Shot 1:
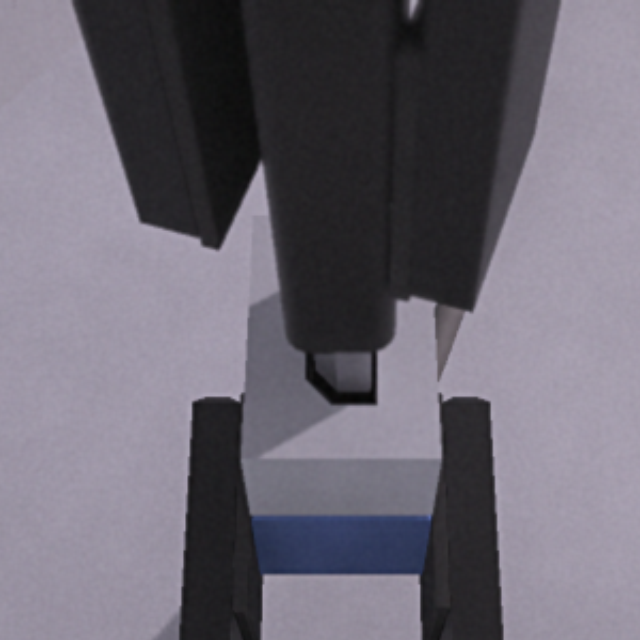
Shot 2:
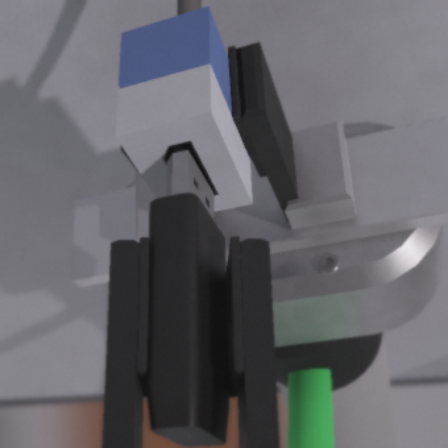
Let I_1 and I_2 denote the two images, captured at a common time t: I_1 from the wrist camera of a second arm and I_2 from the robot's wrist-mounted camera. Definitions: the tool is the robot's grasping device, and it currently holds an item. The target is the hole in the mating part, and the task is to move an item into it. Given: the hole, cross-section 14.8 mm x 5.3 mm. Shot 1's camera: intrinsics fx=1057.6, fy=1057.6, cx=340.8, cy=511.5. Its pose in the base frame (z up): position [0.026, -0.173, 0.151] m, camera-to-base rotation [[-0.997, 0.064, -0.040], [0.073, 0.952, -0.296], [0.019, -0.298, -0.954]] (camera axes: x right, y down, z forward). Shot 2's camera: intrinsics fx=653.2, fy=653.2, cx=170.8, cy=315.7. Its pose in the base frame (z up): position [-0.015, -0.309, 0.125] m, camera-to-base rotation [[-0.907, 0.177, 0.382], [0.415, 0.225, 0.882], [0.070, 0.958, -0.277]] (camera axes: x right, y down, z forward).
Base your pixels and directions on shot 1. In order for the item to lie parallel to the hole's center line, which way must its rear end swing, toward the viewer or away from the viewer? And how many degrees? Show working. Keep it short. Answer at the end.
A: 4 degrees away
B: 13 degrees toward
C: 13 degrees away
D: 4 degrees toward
If it were straight, the item would be seen about 38° from end-on
It's seen about 34° from end-on
Its rear end leans 38 - 34 = 4° toward the viewer, so its tip points away from the viewer
So: A

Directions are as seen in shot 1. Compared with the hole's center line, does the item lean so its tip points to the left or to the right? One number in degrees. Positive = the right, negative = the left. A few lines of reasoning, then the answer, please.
Tip at (343, 321)
30 mm back along its center line: (331, 35)
If it were straight, that would be at (343, 10)
The difference has a component of 12.2 px to the left
At about 16.87 px/mm, that's 12.2 / 16.87 = 0.7 mm
Its rear end leans asin(0.7 / 30) = 1° that way, so its tip points to the right
So: +1

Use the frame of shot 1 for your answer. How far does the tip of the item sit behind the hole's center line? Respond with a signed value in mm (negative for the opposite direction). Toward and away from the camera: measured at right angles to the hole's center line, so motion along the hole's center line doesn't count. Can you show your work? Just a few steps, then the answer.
Shot 1: tip at (343, 321), hole at (341, 329)
Shot 2: tip at (189, 174), hole at (189, 172)
Let g be the gap along the axis, d the offset away from shot 1's camera, and s the offset to the right in shot 1
s ≈ 0.2 mm
In shot 1 it looks 0.6 mm out along the axis: 0.6 g + 0.8 d = 0.6
In shot 2 it looks 0.2 mm out along the axis: 0.79 g - 0.58 d - 0.2 s = 0.2
Solving: g = 0.6 mm, d = 0.3 mm
So: +0.3
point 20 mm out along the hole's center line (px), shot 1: (341, 150)
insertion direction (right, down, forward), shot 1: [0.00, 0.46, 0.89]
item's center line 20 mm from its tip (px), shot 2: (189, 281)
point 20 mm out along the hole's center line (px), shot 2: (189, 274)
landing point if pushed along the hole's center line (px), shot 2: (189, 171)
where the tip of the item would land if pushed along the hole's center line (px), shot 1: (343, 325)
